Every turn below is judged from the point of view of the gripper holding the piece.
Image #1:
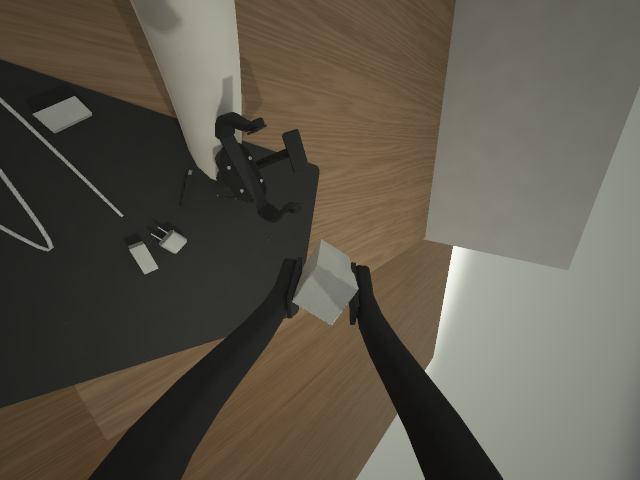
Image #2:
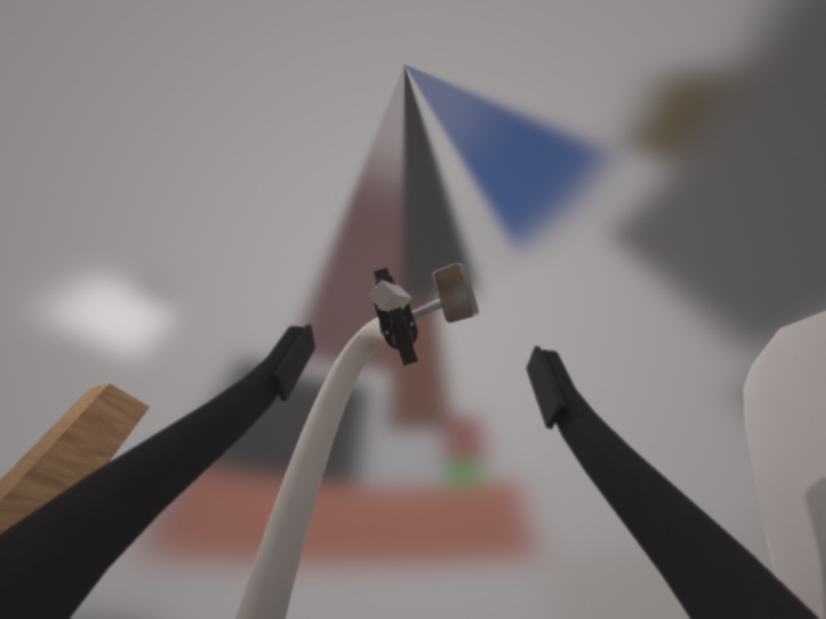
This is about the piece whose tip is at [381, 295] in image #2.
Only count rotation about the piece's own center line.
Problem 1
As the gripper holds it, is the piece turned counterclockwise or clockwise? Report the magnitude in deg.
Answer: Clockwise, 28 degrees
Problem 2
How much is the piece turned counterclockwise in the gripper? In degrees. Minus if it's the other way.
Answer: -28
